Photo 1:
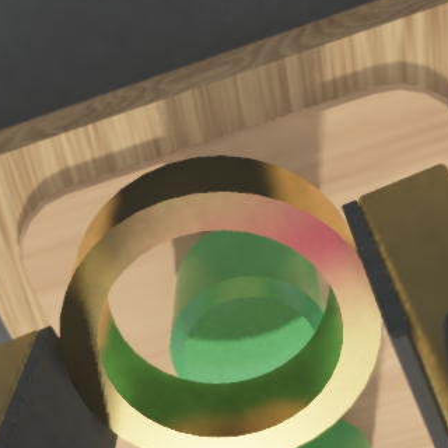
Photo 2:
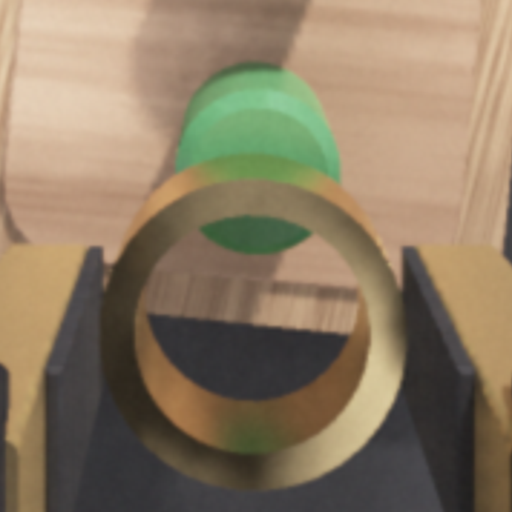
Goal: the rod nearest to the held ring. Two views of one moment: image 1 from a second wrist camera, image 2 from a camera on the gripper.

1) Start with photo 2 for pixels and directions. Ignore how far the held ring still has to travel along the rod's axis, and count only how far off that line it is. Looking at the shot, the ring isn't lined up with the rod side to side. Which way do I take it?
Right

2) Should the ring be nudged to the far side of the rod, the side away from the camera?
No

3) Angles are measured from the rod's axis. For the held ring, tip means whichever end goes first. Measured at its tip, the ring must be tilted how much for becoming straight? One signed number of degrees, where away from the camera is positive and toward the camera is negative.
-2°
